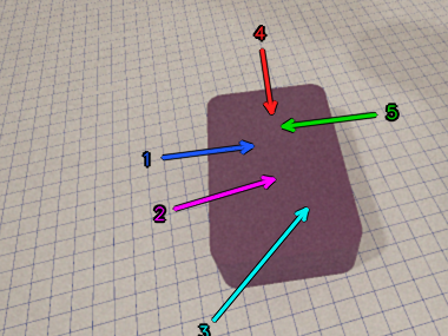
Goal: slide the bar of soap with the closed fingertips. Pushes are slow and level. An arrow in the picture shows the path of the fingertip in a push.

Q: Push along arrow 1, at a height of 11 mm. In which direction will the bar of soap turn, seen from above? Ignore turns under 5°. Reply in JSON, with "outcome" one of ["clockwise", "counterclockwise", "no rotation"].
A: {"outcome": "clockwise"}
